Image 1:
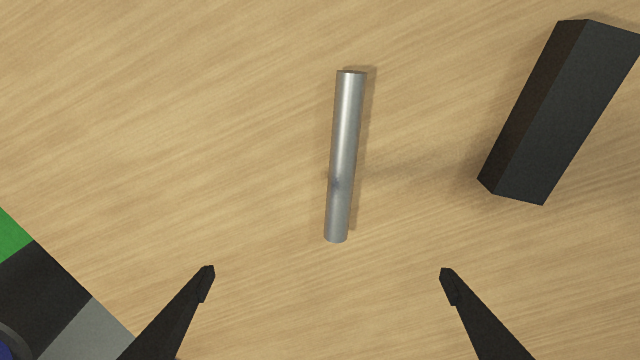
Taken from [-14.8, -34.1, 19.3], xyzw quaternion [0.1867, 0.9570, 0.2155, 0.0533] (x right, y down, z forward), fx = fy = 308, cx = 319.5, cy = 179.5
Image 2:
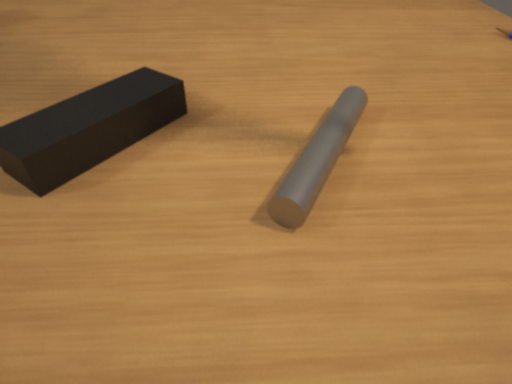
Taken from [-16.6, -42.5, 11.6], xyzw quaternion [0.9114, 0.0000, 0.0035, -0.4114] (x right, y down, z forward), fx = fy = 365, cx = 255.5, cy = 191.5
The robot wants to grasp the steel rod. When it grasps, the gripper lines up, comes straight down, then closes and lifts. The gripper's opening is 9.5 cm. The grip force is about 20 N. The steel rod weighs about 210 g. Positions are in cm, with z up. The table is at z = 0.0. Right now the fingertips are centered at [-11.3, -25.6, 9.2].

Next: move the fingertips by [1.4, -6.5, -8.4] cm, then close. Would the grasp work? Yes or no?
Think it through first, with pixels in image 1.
Open fingertips: [185, 100] and [344, 100]
Their height above the table: 0.8 cm
Way in: a finger hits the steel rod at [350, 99].
Answer: No

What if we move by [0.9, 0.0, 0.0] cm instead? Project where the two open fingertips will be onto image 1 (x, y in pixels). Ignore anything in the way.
[197, 275] and [419, 278]

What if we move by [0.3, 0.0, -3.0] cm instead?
[228, 231] and [413, 233]
